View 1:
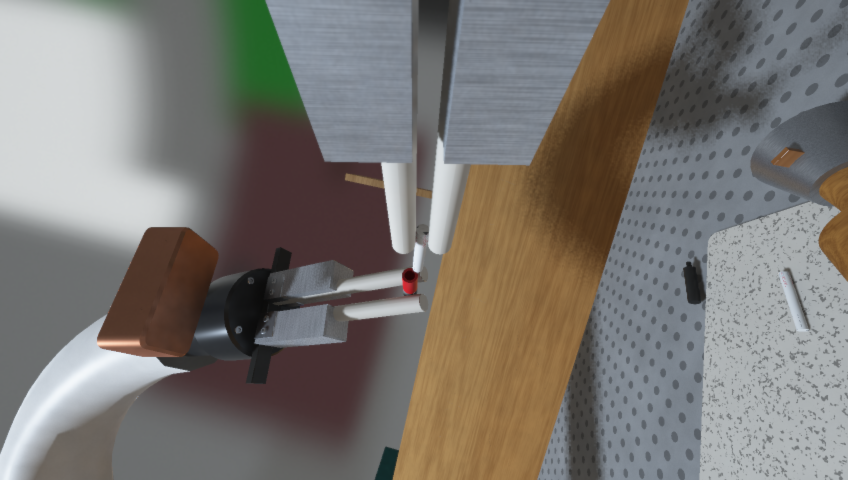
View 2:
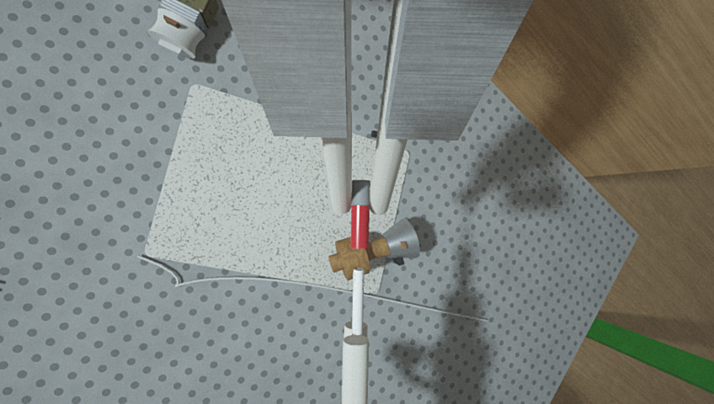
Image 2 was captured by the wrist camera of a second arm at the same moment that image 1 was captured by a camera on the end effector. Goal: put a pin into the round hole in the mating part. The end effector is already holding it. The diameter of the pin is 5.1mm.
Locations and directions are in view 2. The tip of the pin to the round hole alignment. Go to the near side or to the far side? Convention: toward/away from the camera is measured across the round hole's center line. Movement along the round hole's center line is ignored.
Near side
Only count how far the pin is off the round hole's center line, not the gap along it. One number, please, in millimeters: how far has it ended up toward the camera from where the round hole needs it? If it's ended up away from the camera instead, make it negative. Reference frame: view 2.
-4.1 mm
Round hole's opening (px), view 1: (409, 275)
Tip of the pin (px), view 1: (417, 267)
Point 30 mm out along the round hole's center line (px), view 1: (409, 251)
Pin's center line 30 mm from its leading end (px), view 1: (421, 240)
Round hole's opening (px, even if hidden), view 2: (359, 247)
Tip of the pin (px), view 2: (358, 269)
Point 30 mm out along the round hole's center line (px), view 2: (358, 312)
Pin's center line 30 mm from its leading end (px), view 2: (357, 331)
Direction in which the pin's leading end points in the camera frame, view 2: [0.02, -1.00, -0.05]
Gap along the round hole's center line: 11.3 mm
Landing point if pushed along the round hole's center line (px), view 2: (359, 245)
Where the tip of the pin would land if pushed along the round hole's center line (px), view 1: (417, 275)
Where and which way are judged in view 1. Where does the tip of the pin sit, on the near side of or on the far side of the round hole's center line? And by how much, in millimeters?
Near side, 0.1 mm
